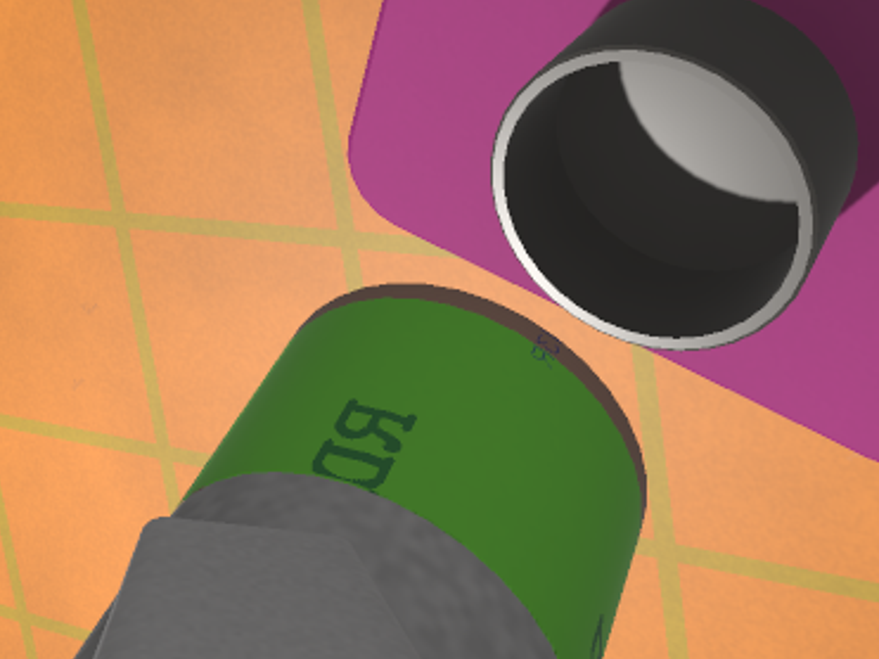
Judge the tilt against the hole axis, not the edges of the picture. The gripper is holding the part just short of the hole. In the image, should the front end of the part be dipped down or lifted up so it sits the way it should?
down

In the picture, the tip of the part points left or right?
left

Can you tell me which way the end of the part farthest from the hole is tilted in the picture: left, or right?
Right

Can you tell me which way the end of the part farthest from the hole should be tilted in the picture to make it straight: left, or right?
Left
